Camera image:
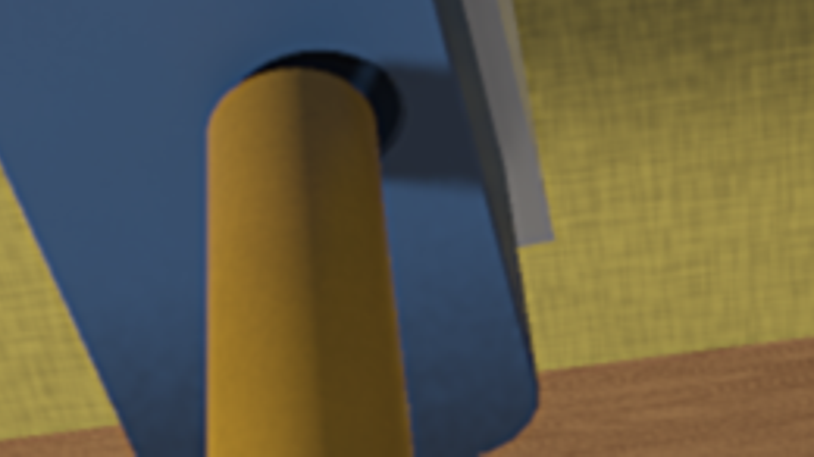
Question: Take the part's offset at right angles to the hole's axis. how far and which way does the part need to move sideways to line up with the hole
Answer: 2.8 mm right

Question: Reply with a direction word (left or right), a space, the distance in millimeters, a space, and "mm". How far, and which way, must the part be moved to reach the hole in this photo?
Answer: right 2.8 mm

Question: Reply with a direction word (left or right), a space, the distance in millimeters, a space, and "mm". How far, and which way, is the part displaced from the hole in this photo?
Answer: left 2.8 mm

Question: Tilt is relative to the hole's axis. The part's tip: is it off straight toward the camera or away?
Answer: Away, by 3°.

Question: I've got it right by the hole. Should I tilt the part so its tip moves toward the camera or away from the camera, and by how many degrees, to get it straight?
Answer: Tip toward the camera, 3°

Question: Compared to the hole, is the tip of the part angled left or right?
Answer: Left.

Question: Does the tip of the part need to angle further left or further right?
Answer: Further right
